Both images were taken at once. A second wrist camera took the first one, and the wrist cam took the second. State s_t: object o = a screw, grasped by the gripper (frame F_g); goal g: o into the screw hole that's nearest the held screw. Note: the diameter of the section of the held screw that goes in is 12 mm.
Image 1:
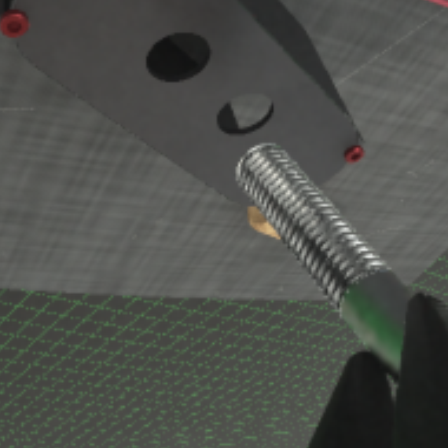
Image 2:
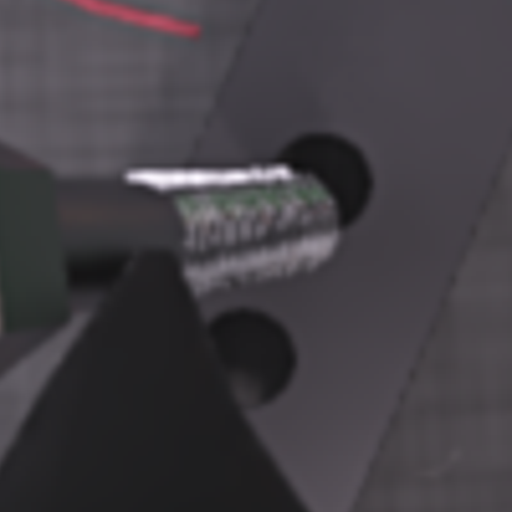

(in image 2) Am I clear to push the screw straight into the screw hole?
No. Swing the screw's tail end 16.7° right, pivoting on its tip. Move the screw 2 mm right and 4 mm up in the image. Then guide it straight in.
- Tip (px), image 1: (259, 165)
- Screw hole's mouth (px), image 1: (245, 114)
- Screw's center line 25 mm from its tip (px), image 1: (320, 238)
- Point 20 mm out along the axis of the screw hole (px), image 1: (271, 181)
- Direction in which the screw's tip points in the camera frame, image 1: [-0.48, -0.51, 0.72]
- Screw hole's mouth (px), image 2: (321, 182)
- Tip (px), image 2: (293, 221)
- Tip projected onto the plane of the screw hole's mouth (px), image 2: (303, 213)
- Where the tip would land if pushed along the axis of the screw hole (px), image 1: (235, 104)

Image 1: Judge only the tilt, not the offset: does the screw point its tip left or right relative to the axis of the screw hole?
Left
